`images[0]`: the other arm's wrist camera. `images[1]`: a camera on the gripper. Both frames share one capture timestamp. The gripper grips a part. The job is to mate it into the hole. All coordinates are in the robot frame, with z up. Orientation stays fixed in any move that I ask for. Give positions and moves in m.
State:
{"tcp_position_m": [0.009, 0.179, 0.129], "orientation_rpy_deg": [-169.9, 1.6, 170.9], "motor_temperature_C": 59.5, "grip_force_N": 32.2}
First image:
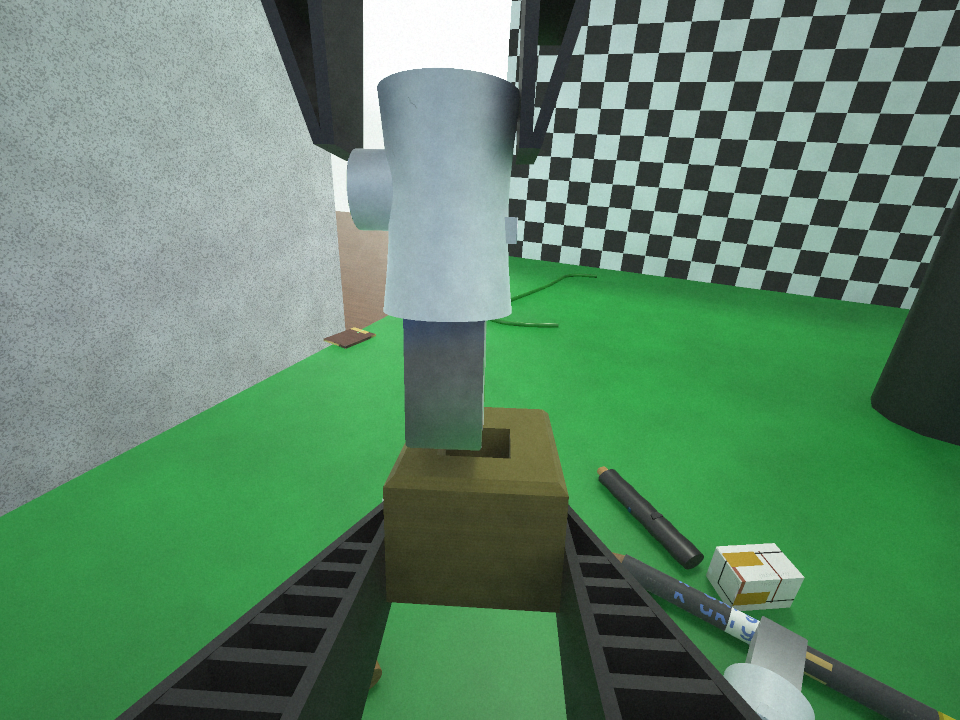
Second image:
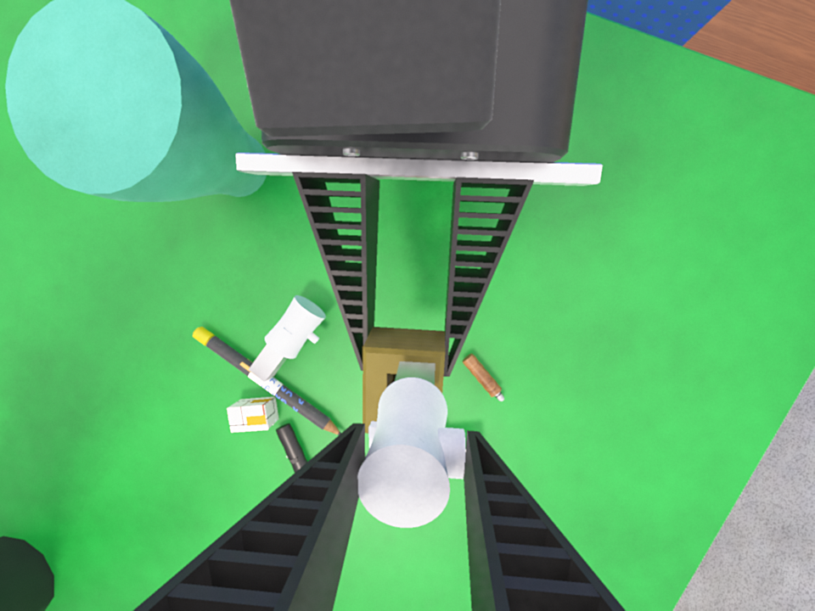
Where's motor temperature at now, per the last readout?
59.5 C
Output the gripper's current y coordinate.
0.179
